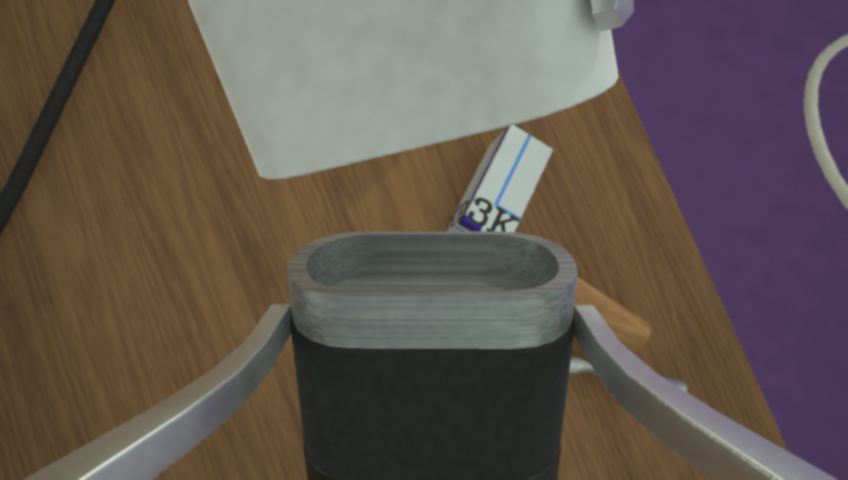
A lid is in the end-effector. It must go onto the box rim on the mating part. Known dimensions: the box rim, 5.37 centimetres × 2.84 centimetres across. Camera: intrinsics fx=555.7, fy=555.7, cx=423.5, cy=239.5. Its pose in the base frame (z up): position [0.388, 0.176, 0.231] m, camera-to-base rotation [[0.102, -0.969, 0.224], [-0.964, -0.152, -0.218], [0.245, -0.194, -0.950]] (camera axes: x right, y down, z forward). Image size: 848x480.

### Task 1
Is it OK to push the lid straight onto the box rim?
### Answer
No. Tilt the lid's back end 16° to the right, pivoting on its leading end. Turn it 13° anticlockwise, as seen from its back end. Shift the lid 0.6 mm to the right and 7.3 mm further from the camera. Then guide it straight on.
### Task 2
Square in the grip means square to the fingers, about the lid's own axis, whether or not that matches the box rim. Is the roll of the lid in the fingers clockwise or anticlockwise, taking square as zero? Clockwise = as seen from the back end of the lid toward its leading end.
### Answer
Anticlockwise
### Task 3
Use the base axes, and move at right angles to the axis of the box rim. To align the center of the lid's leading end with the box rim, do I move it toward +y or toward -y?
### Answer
-y
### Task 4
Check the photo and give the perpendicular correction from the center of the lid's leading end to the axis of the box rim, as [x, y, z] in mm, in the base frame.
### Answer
[4.3, -1.7, -5.6]
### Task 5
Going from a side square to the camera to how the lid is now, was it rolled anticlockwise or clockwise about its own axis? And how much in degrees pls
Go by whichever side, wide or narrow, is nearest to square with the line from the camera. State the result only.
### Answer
16° clockwise
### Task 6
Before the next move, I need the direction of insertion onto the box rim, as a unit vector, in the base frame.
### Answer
[-0.80, -0.23, -0.55]
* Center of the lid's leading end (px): (428, 124)
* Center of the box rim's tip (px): (432, 259)
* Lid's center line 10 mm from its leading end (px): (410, 61)
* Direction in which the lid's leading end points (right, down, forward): [0.28, 0.90, 0.34]
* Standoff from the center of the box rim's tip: 27.0 mm
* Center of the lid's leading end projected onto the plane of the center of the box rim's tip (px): (428, 277)
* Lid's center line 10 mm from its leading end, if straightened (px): (428, 58)
